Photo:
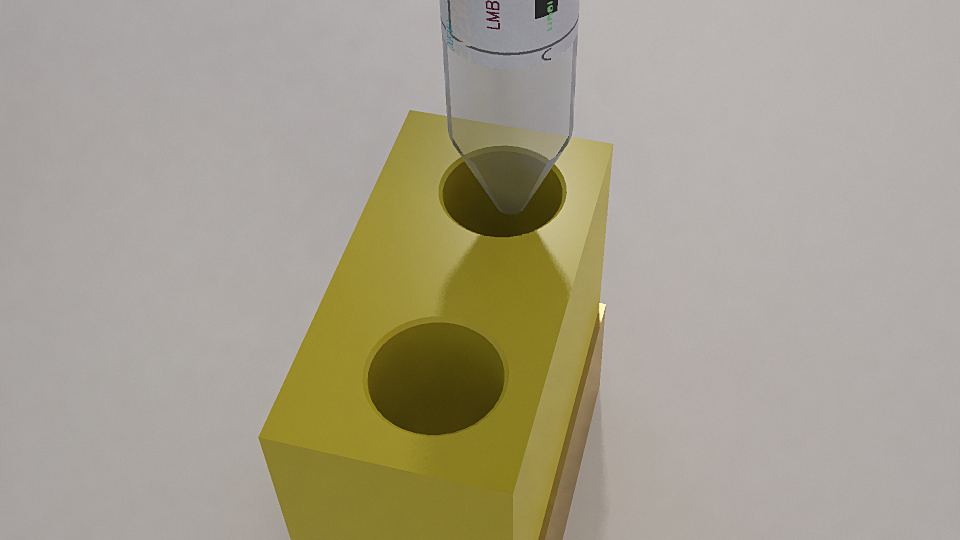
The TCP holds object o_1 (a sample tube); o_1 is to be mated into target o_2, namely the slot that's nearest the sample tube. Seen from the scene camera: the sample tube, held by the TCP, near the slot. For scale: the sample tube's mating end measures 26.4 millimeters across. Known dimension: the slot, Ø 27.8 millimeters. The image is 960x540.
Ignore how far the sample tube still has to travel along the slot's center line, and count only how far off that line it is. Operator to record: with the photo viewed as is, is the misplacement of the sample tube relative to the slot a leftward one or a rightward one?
Rightward

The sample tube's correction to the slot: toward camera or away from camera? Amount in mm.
Away from camera, 6.1 mm.

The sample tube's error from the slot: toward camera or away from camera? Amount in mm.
Toward camera, 6.1 mm.
